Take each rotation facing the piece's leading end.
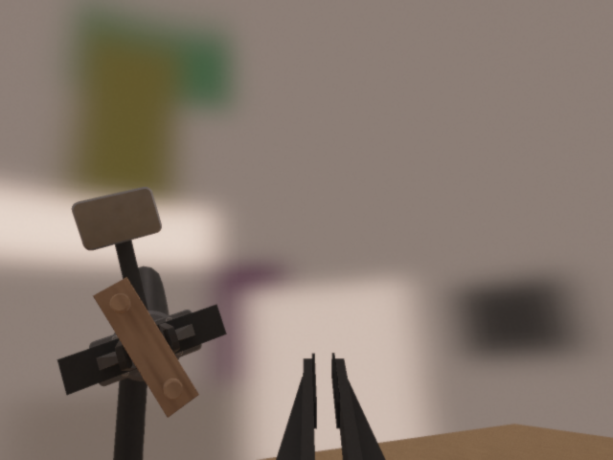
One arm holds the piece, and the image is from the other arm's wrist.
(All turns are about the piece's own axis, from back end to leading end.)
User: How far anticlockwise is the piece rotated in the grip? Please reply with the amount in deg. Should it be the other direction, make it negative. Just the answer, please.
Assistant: 14
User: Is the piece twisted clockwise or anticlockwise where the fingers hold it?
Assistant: Anticlockwise
